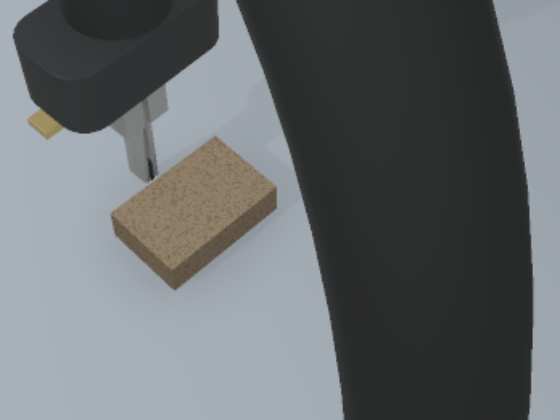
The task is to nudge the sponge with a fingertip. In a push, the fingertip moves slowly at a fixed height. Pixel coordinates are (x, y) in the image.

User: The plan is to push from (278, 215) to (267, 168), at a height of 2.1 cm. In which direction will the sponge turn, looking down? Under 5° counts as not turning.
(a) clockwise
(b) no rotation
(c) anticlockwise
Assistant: c
